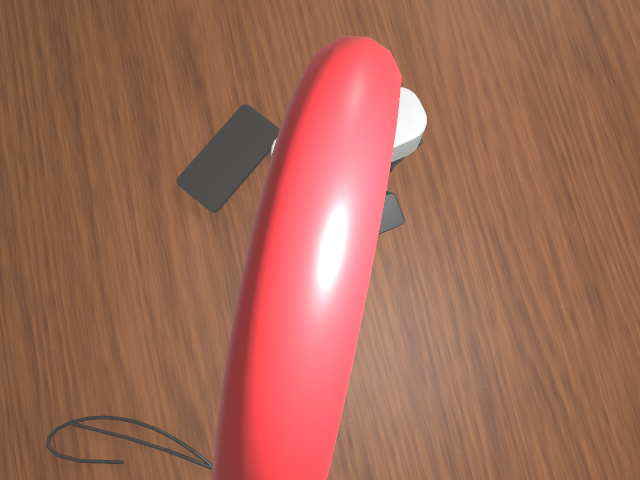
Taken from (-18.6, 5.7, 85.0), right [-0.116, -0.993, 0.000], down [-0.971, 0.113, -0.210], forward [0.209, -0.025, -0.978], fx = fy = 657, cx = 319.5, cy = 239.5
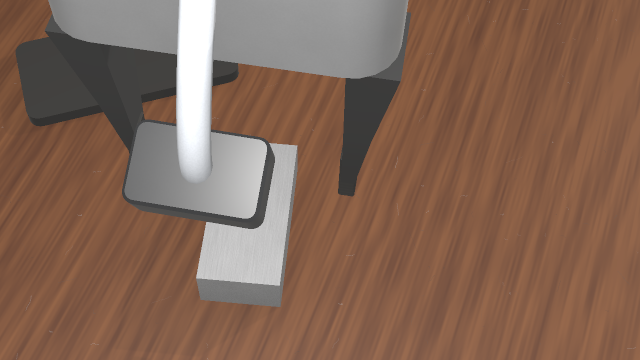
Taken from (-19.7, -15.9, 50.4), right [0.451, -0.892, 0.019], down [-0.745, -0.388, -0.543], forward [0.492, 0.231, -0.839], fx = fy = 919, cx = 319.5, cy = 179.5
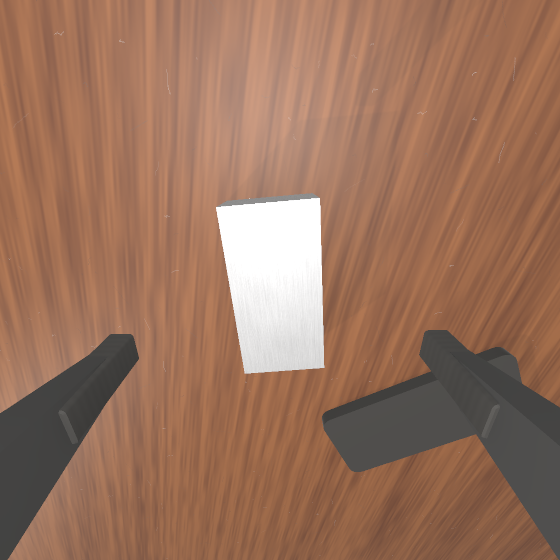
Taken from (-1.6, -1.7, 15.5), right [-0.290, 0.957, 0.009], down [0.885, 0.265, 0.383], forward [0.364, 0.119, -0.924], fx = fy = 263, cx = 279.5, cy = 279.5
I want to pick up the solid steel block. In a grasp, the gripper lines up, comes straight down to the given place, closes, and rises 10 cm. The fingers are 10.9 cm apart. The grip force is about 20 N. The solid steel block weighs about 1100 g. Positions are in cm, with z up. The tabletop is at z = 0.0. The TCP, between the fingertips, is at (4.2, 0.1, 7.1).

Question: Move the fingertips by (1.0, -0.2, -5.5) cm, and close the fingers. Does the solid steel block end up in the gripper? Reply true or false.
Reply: true

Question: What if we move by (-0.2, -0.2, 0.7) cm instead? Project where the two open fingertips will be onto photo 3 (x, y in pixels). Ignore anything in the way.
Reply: (121, 352) and (429, 348)

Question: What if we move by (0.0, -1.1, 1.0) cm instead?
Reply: (88, 356) and (406, 352)

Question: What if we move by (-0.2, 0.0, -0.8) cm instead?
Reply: (146, 332) and (413, 328)
